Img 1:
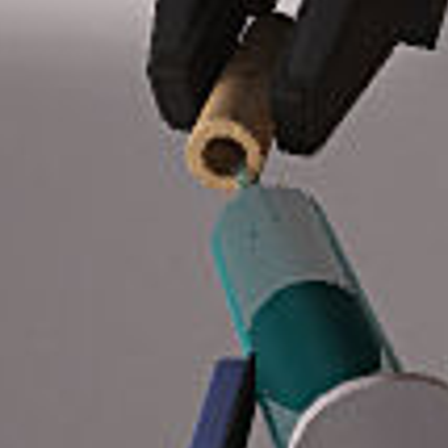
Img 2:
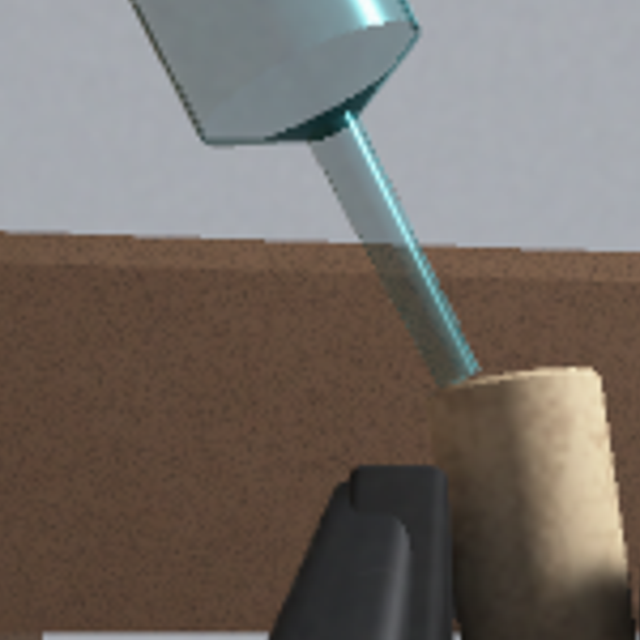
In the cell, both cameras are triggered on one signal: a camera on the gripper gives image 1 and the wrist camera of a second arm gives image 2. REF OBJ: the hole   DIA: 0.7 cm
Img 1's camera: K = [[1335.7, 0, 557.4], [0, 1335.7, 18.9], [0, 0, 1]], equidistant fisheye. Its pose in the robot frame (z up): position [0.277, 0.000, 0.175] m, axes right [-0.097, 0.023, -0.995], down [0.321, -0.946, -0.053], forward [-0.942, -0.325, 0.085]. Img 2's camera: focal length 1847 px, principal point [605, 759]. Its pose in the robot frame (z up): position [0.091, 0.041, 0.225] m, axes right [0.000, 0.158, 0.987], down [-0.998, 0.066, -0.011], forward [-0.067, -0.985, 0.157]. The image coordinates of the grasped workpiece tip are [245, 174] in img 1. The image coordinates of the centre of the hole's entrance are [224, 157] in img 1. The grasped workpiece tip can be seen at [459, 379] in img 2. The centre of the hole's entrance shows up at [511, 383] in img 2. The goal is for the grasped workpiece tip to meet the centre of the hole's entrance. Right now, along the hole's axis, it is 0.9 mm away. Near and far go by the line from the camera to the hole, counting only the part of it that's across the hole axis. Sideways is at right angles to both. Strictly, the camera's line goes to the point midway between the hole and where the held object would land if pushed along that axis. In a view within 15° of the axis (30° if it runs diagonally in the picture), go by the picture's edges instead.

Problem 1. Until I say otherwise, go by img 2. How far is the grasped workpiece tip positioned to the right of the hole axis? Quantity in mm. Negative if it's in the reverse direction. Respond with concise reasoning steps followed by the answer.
Tip at [459, 379], hole at [511, 383]
Gap along the axis ≈ 0.9 mm
Pushed straight in, it lands at [461, 393]
Its miss has a component of 51.0 px to the left
Scale that way ≈ 14.97 px/mm
Offset = 51.0 / 14.97 = 3.4 mm
So: -3.4
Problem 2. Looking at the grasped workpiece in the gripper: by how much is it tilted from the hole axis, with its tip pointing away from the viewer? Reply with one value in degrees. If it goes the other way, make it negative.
2
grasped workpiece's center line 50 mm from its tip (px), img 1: [316, 353]
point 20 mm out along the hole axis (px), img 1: [197, 220]
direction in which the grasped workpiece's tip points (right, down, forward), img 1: [-0.37, -0.31, 0.88]
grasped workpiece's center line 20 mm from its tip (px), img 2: [320, 103]
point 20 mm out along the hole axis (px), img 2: [466, 76]
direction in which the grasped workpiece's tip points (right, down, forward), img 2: [0.45, 0.88, 0.13]
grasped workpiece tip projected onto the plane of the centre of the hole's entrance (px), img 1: [246, 171]
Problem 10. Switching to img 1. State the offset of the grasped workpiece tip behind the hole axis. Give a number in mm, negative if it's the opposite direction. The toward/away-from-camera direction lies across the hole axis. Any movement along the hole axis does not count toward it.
0.8
